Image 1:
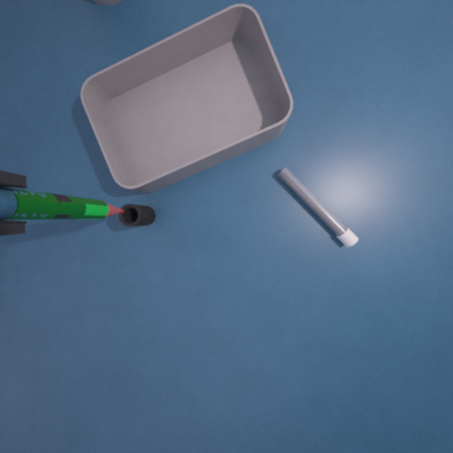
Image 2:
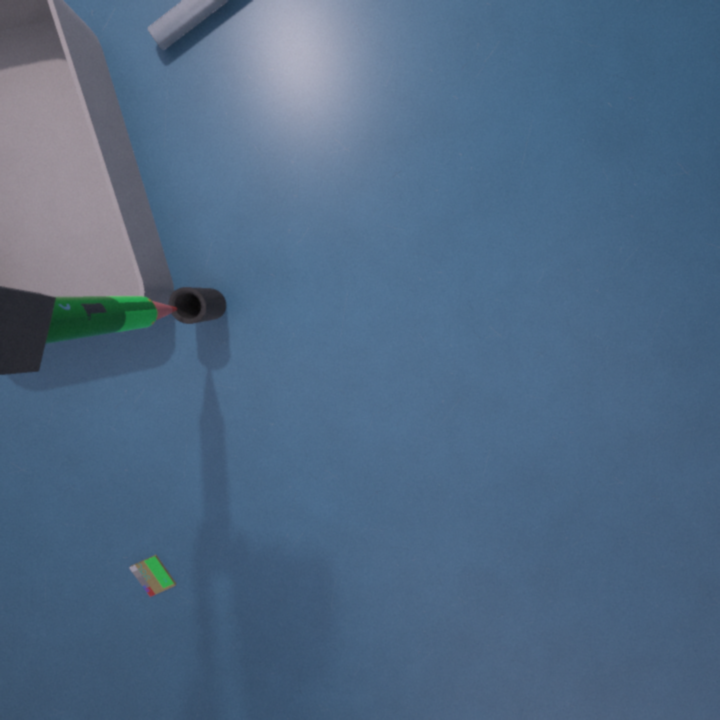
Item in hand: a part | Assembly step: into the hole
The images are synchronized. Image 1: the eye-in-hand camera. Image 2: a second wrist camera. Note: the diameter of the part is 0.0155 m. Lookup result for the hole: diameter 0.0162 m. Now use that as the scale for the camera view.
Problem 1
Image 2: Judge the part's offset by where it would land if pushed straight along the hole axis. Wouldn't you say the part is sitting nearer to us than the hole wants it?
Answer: No
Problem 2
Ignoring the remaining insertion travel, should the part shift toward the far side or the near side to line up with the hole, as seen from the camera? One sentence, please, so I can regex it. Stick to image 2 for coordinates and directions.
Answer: It should shift toward the near side.
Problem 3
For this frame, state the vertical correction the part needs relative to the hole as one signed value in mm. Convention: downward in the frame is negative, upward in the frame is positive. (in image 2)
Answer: +1.4 mm
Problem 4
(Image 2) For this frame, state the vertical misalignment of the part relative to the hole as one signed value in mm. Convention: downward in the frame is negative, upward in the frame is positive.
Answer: -1.4 mm
